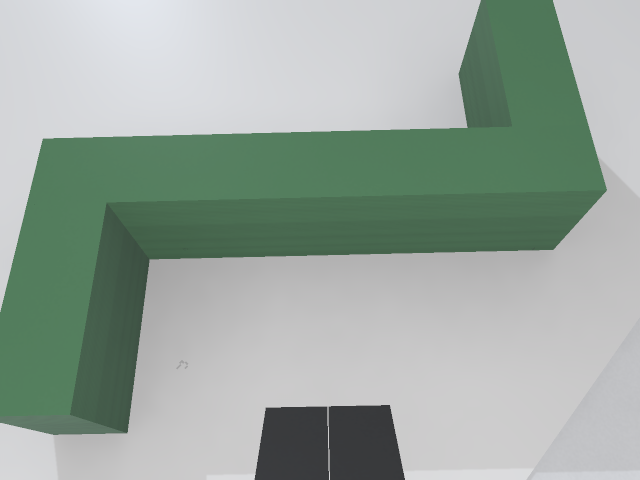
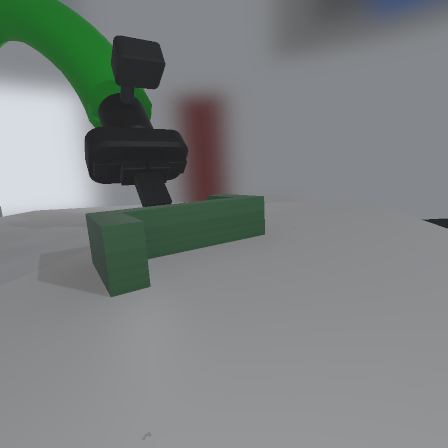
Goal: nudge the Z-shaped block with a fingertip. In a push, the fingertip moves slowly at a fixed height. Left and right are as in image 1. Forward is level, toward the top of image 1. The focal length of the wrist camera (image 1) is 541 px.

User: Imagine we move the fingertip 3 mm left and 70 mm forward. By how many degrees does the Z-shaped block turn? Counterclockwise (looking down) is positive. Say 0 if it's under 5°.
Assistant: 0

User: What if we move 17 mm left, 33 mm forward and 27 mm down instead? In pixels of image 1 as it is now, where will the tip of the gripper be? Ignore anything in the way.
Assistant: [265, 314]

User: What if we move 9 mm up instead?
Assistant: [328, 424]

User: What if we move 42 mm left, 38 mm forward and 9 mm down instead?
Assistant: [161, 274]

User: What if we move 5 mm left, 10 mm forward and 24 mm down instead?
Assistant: [309, 400]
